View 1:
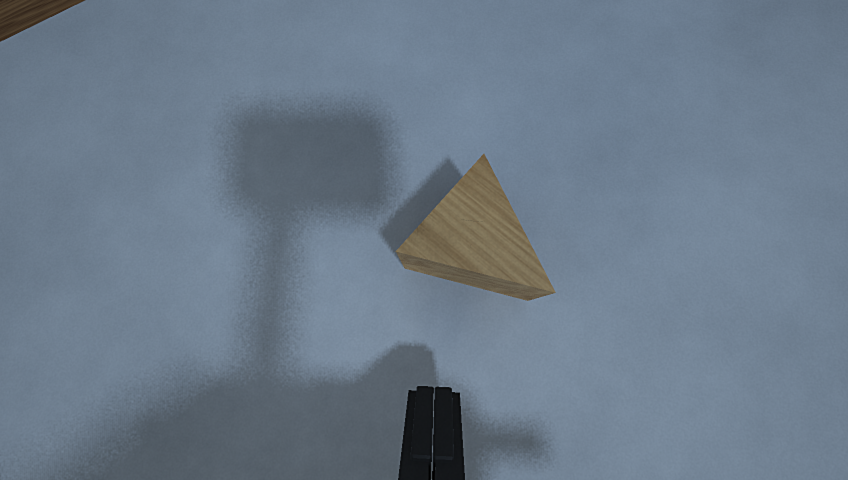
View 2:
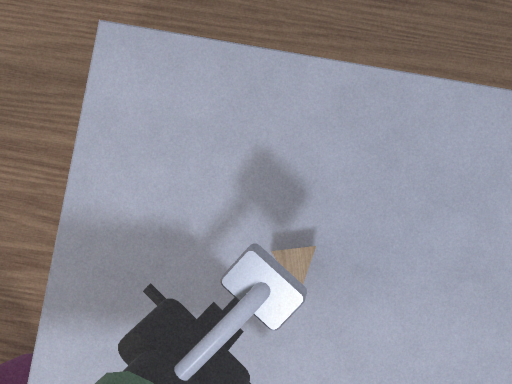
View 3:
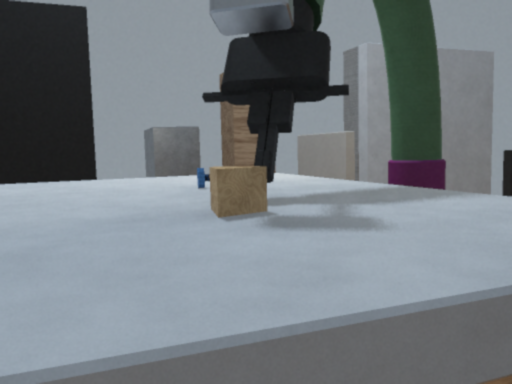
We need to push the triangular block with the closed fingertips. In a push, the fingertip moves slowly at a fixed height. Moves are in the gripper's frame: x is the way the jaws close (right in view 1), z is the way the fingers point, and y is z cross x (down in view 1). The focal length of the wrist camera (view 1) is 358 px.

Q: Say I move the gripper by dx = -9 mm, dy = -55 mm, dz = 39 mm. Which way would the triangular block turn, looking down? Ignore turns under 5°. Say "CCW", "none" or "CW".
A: CW

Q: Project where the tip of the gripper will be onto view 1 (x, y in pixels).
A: [414, 193]

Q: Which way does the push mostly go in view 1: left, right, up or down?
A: up

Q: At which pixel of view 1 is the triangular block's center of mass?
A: [472, 242]

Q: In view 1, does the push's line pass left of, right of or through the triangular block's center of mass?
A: Left of it
